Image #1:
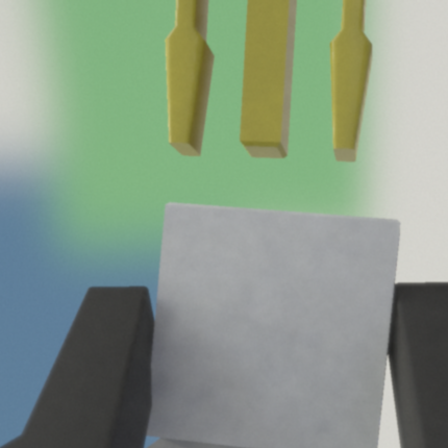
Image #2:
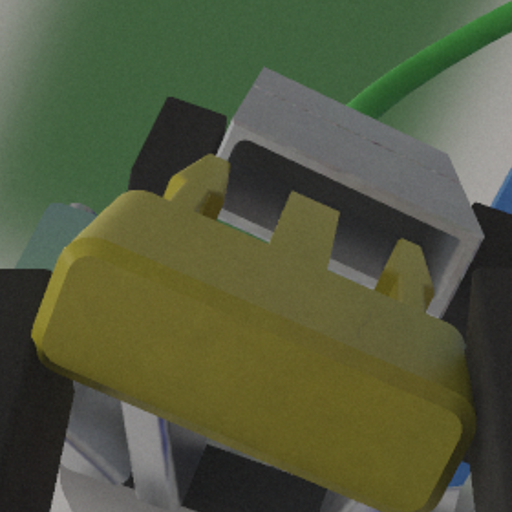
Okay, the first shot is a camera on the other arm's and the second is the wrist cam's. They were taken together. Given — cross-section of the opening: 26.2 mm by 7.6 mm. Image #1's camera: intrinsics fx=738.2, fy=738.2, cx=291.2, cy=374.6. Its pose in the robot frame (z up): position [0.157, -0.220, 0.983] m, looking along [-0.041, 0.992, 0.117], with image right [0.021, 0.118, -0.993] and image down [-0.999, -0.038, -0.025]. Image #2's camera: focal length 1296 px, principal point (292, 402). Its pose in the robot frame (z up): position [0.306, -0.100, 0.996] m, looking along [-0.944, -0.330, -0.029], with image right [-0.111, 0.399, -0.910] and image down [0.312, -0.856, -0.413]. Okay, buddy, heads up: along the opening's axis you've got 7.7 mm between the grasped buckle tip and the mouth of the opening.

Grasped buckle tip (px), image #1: (264, 152)
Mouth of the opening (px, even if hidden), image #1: (286, 217)
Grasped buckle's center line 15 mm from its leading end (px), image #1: (271, 30)
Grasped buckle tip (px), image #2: (302, 231)
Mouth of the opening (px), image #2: (338, 222)
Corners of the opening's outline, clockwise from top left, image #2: (238, 135), (468, 243), (435, 306), (208, 202)
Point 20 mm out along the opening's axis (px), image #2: (337, 270)
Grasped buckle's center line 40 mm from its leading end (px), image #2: (260, 359)
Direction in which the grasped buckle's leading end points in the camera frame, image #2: [0.08, -0.34, 0.94]
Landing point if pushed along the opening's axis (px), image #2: (304, 215)
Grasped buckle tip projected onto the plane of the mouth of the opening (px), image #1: (258, 214)
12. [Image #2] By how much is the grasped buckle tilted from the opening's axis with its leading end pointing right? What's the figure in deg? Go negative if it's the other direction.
2
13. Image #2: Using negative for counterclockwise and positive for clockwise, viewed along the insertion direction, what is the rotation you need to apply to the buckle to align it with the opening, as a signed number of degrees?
+2°
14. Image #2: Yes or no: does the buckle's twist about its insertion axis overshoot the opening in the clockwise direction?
No
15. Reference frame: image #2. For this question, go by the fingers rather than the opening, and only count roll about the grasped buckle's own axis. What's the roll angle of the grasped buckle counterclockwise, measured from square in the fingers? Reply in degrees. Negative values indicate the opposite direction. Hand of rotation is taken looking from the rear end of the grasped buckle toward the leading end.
-24
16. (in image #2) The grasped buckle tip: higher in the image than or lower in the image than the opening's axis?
Higher
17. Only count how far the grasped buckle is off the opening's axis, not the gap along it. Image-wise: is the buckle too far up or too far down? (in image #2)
Too far up
